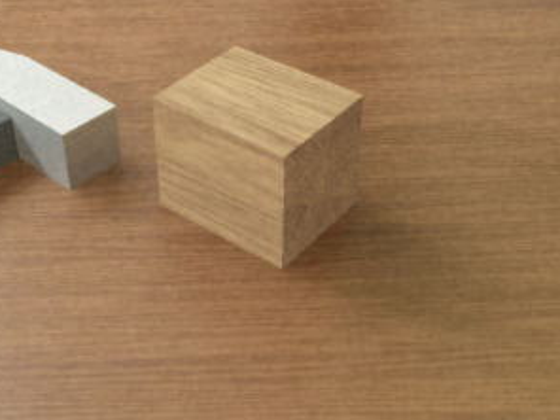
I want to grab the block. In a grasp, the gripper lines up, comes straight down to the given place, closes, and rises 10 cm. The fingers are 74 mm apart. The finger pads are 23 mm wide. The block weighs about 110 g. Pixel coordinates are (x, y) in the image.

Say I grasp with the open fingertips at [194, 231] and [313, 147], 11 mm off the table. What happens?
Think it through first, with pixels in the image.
Way in: clear.
The fingers overlap it by 43 mm from their tips.
Width at the pads: 52 mm
Once gripped, the pads press on it head-on.
Weight: about 110 g
Center of mass: [257, 152], 2 mm horizontally from the middle of where it's gripped
The pads can hold that.
Answer: It's held firmly, and lifts cleanly.
